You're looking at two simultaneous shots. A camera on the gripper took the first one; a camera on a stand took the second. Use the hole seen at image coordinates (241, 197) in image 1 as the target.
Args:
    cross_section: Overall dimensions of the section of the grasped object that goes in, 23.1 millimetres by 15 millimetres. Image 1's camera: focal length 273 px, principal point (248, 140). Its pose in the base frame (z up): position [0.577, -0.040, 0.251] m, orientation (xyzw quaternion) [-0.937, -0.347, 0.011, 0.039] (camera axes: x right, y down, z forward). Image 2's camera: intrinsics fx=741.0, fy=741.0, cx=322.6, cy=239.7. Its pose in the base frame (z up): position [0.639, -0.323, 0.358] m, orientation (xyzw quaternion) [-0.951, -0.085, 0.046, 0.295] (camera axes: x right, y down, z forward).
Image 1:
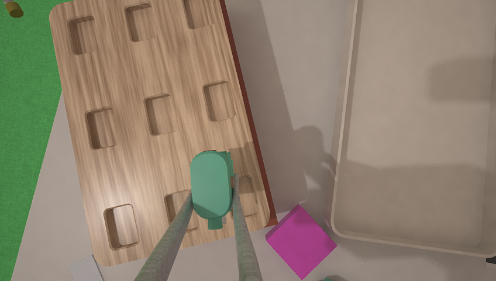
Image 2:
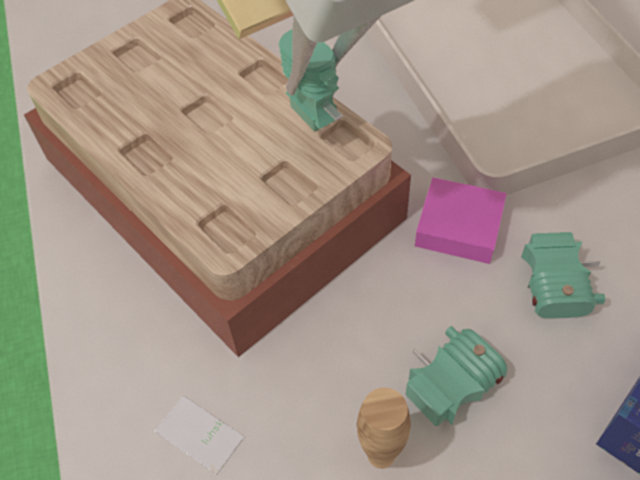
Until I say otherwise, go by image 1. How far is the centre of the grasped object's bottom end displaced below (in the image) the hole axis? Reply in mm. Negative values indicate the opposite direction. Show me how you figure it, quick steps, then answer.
Tip at (222, 178), hole at (241, 197)
Gap along the axis ≈ 13.5 mm
Pushed straight in, it lands at (224, 177)
Its miss has a component of 20.4 px toward the top of the picture
Scale that way ≈ 1.5 px/mm
Offset = 20.4 / 1.5 = 13.6 mm
Answer: -13.6

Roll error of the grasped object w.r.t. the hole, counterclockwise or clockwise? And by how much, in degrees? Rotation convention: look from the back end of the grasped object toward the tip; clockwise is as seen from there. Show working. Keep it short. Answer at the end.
Across its tip, its midline runs from (221, 161) to (224, 196)
Matched to the hole, that would run from (218, 161) to (226, 195)
So it's rolled about 8° clockwise
Answer: 8° clockwise

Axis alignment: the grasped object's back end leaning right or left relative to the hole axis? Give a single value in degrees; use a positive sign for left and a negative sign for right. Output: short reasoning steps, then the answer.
Tip at (222, 178)
30 mm back along its center line: (215, 182)
If it were straight, that would be at (217, 182)
The difference has a component of 2.4 px left
At about 1.93 px/mm, that's 2.4 / 1.93 = 1.2 mm
Its back end leans asin(1.2 / 30) = 2° that way, so its tip points right
Answer: 2

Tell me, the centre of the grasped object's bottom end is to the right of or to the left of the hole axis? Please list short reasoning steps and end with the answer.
Tip at (222, 178), hole at (241, 197)
Gap along the axis ≈ 13.5 mm
Pushed straight in, it lands at (224, 177)
Its miss has a component of 17.7 px left
Scale that way ≈ 1.48 px/mm
Offset = 17.7 / 1.48 = 12.0 mm
Answer: left
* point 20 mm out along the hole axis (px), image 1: (241, 202)
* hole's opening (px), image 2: (347, 138)
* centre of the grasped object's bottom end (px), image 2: (314, 113)
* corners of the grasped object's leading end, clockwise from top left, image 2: (291, 107), (313, 95), (337, 119), (314, 132)
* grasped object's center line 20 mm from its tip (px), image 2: (310, 85)
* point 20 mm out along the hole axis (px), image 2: (347, 111)
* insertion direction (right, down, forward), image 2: [0.04, 0.57, 0.82]
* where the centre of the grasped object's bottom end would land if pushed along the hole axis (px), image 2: (315, 131)
